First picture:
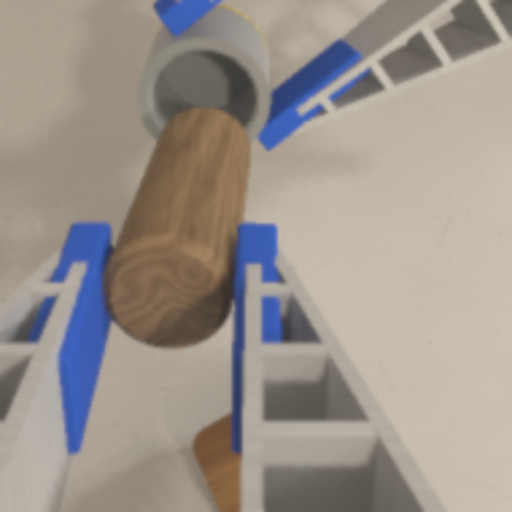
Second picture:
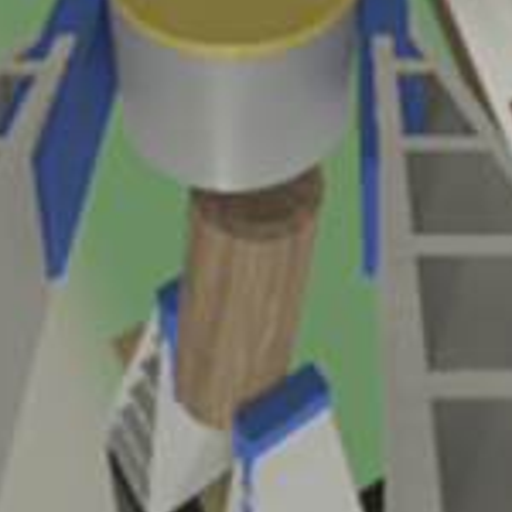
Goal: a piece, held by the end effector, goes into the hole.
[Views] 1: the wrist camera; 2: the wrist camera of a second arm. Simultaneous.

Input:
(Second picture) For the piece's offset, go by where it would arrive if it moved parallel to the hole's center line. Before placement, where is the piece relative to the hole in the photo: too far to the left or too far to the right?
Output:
It's too far to the right.
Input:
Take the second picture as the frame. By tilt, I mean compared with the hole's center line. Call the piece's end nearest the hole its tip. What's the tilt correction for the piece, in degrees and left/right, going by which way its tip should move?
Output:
5° left
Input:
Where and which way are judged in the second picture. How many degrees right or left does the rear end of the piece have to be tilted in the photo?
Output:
5° right.
